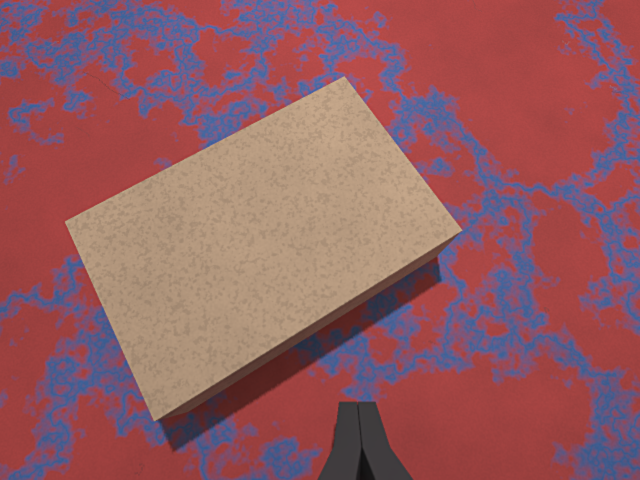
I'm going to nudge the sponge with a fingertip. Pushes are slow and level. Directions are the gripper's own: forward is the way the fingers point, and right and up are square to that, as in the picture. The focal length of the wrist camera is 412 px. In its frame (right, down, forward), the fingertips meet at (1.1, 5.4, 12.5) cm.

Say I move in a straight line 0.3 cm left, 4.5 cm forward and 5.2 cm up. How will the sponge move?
It slides, and turns counterclockwise by about 30° (seen from above).
